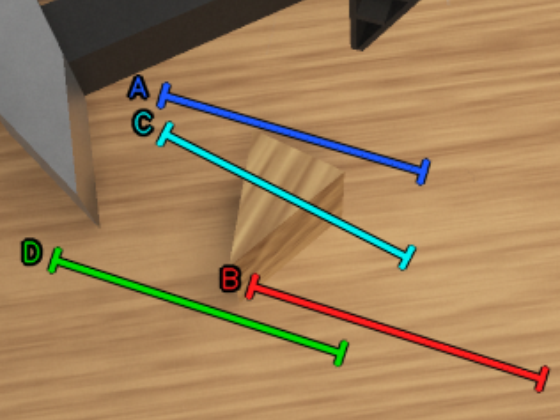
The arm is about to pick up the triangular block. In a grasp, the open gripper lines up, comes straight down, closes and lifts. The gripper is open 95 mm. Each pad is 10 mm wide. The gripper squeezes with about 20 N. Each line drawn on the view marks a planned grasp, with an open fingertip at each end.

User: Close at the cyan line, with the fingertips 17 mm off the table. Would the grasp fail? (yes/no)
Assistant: no
